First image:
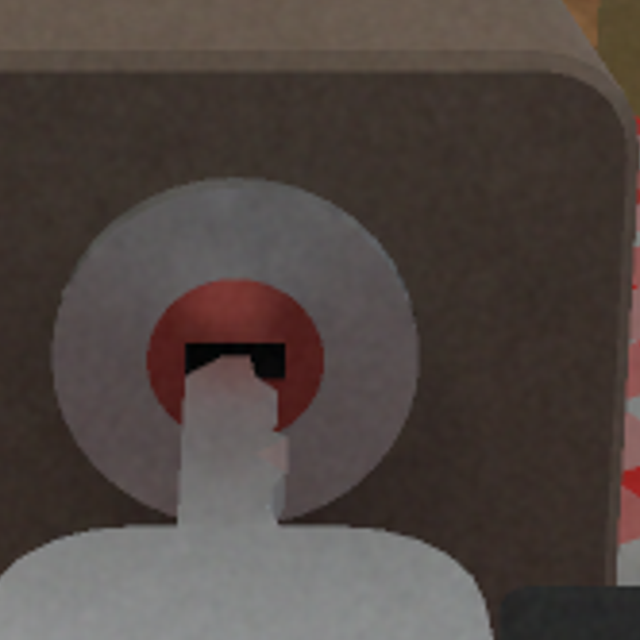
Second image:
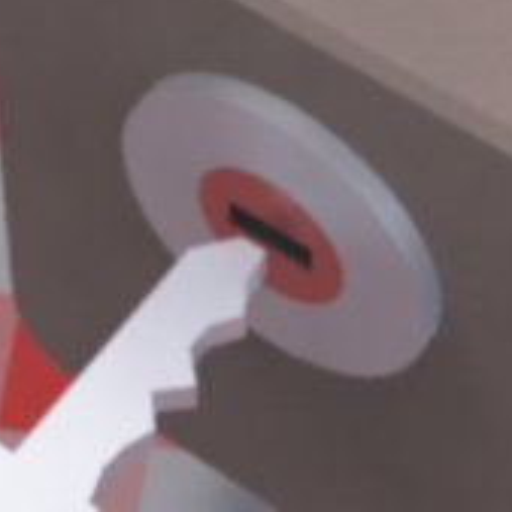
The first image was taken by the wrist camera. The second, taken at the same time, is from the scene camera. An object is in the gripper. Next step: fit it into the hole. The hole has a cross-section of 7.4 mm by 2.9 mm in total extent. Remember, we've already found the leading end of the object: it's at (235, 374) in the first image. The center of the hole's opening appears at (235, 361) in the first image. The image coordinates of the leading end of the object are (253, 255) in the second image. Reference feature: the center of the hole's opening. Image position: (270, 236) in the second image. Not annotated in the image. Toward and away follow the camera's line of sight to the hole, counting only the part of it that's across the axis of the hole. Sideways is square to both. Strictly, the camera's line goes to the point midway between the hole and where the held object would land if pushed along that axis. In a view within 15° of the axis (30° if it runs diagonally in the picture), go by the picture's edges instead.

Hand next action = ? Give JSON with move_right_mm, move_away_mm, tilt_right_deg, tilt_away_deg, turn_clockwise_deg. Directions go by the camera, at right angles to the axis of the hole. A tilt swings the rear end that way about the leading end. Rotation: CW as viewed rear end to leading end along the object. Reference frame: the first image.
{"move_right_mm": 0.0, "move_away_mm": 0.0, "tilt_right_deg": 0, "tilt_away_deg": -1, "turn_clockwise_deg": 0}
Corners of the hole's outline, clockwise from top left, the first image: (185, 343), (285, 343), (285, 379), (185, 379)
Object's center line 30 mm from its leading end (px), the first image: (236, 615)
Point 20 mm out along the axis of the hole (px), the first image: (235, 502)
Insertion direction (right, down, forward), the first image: [0.00, -0.24, 0.97]
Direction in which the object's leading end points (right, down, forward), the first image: [0.00, -0.25, 0.97]
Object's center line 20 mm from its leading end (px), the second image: (85, 455)
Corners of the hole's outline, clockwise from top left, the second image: (229, 199), (311, 248), (311, 272), (229, 223)
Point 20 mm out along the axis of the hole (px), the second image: (103, 432)
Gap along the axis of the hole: 2.0 mm
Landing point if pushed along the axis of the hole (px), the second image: (270, 236)
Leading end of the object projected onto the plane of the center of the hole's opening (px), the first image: (235, 361)

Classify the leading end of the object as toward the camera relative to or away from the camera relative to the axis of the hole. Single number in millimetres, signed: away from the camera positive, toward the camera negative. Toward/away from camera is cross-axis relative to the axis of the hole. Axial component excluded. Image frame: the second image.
0.0
